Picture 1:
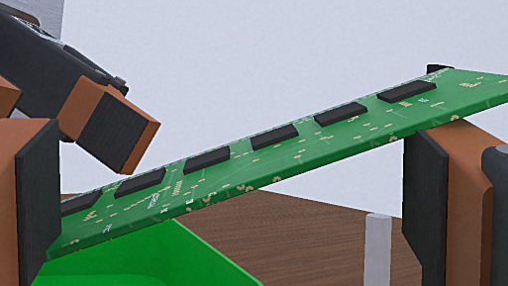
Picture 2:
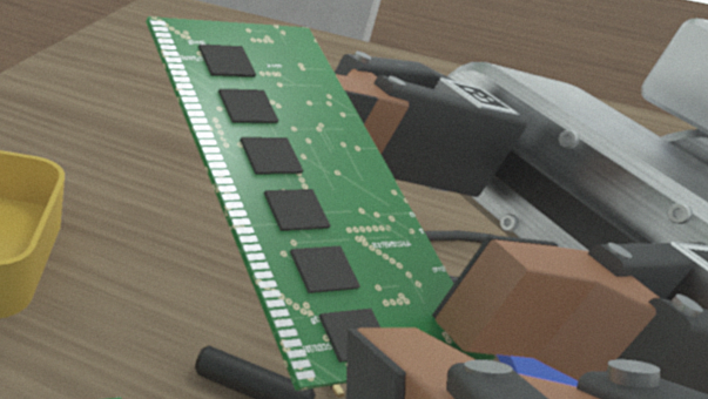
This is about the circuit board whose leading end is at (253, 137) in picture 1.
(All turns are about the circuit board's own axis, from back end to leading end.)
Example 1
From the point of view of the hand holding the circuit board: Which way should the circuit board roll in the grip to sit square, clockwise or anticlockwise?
clockwise

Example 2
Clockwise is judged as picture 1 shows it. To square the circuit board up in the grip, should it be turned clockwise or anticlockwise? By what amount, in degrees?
19° clockwise

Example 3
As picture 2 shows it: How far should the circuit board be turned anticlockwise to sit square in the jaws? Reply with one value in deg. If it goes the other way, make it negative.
19
